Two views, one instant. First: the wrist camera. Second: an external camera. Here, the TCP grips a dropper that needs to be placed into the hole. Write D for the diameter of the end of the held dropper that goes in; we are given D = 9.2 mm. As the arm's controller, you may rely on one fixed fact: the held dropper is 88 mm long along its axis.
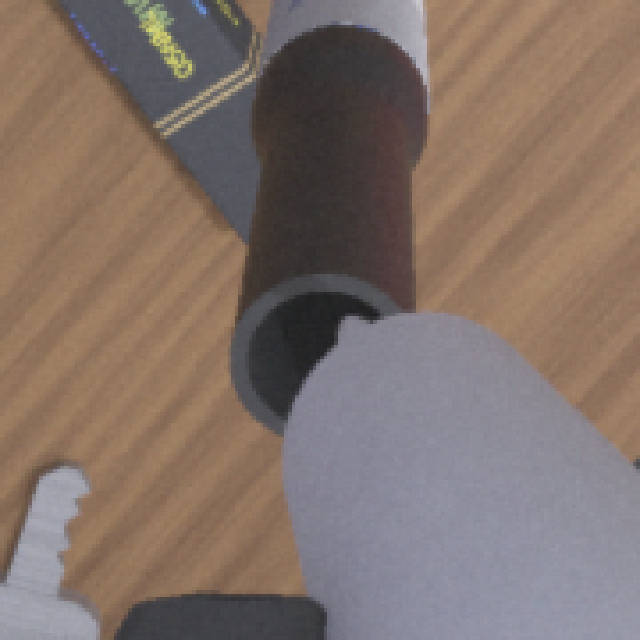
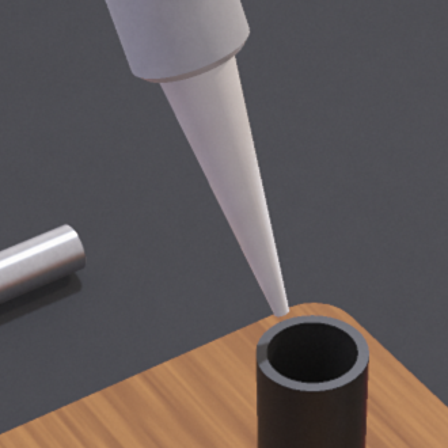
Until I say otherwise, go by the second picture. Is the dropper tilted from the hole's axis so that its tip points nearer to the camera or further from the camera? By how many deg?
12.4 degrees nearer
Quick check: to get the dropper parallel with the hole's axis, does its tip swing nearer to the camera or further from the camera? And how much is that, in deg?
12.4 degrees further
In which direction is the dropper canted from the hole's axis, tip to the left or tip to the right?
Right
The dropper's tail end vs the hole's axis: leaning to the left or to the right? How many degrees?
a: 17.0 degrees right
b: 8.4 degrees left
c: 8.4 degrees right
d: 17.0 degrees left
d
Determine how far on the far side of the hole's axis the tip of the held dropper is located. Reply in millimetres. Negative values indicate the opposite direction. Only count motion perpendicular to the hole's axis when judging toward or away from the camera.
+3.2
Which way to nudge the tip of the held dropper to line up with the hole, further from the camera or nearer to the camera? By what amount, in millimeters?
3.2 mm nearer
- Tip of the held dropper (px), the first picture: [351, 329]
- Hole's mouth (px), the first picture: [323, 360]
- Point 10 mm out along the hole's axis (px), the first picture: [318, 441]
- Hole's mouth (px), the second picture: [312, 352]
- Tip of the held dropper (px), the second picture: [281, 312]
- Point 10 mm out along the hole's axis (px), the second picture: [312, 288]
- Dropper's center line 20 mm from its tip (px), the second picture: [230, 165]
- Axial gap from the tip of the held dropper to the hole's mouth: 3.5 mm
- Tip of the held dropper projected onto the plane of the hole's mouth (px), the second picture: [281, 334]
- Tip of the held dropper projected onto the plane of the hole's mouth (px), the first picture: [352, 304]
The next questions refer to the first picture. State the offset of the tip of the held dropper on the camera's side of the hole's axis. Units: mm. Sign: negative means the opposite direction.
+4.5
